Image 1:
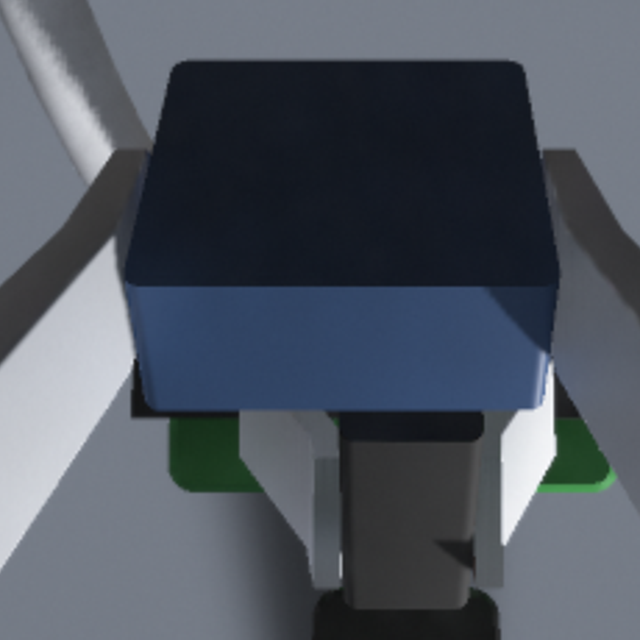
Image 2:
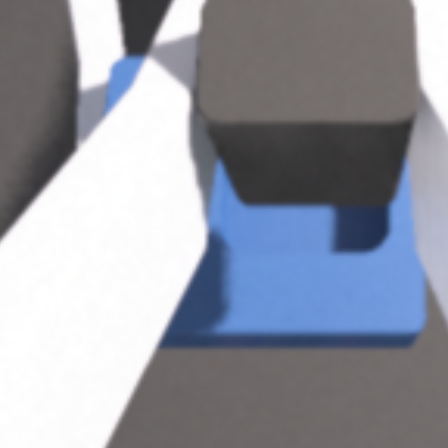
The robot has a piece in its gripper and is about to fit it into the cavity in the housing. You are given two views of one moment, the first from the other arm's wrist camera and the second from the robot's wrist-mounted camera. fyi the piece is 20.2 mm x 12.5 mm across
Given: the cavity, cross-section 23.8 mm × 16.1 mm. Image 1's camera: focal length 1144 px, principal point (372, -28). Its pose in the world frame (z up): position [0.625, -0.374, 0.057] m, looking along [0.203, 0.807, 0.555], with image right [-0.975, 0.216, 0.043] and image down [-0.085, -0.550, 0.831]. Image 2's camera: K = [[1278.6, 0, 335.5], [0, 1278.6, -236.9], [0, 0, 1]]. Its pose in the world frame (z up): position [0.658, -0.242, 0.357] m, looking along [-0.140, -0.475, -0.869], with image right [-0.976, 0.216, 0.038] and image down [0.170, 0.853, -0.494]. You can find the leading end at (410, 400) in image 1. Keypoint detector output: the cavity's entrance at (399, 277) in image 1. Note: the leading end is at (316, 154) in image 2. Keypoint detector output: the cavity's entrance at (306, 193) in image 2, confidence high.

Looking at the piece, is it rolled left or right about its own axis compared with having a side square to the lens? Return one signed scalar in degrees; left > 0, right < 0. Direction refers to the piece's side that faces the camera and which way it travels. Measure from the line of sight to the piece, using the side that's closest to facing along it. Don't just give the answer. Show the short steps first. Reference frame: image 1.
Across its leading end, its midline runs from (338, 400) to (482, 400)
Square to the camera, that would run from (338, 397) to (482, 404)
So it's rolled about 3° right
=> -3
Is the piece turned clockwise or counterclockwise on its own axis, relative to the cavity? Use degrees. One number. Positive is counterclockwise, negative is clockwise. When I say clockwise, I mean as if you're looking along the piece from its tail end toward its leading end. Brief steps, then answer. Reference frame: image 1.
Across its leading end, its midline runs from (338, 400) to (482, 400)
Matched to the cavity, that would run from (338, 400) to (482, 400)
So it's rolled about 0°
=> 0
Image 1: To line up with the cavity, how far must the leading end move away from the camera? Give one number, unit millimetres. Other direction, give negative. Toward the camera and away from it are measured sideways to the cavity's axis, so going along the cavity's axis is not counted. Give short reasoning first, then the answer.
Leading end at (410, 400), cavity at (399, 277)
Gap along the axis ≈ 25.9 mm
Pushed straight in, it lands at (414, 274)
Its miss has a component of 3.4 px away from the camera
Scale that way ≈ 6.06 px/mm
Offset = 3.4 / 6.06 = 0.6 mm
=> -0.6
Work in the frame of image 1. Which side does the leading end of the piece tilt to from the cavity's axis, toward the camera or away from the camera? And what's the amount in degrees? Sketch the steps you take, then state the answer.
Leading end at (410, 400)
30 mm back along its center line: (407, 515)
If it were straight, that would be at (407, 522)
The difference has a component of 6.5 px away from the camera
At about 6.12 px/mm, that's 6.5 / 6.12 = 1.1 mm
Its tail end leans asin(1.1 / 30) = 2° that way, so its leading end points toward the camera
=> toward, 2 deg
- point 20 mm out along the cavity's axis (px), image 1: (397, 376)
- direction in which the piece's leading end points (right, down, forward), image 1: [0.00, -0.81, -0.58]
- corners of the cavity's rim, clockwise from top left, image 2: (224, 135), (389, 135), (391, 253), (219, 253)
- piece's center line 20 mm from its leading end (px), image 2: (313, 118)
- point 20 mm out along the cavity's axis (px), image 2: (302, 161)
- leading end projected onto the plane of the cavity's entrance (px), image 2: (319, 196)
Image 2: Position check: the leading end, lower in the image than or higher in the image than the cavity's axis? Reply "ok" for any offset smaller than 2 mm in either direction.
ok
